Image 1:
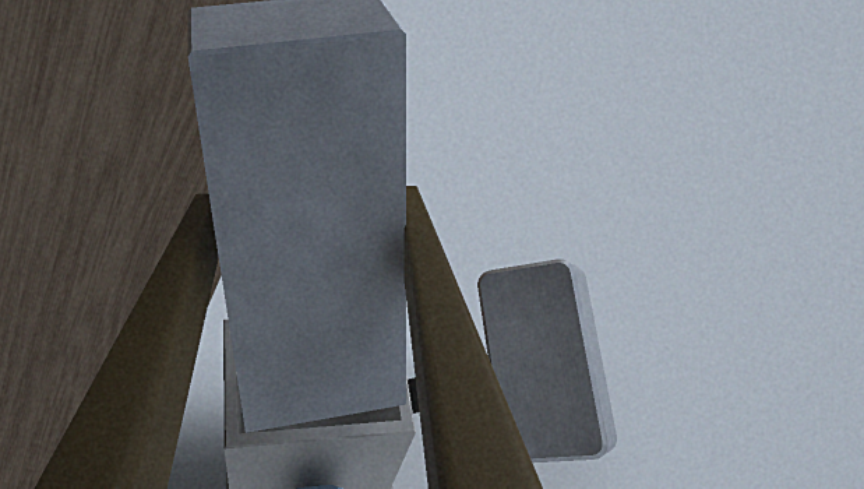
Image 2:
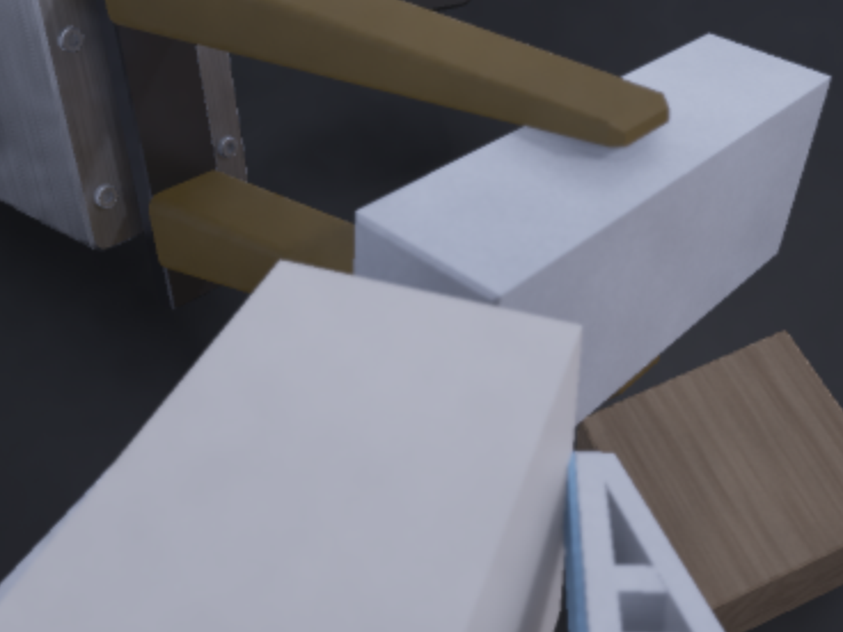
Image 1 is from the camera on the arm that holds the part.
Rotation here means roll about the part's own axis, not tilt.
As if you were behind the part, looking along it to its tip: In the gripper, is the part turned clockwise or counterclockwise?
counterclockwise
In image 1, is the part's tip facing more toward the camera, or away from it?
away
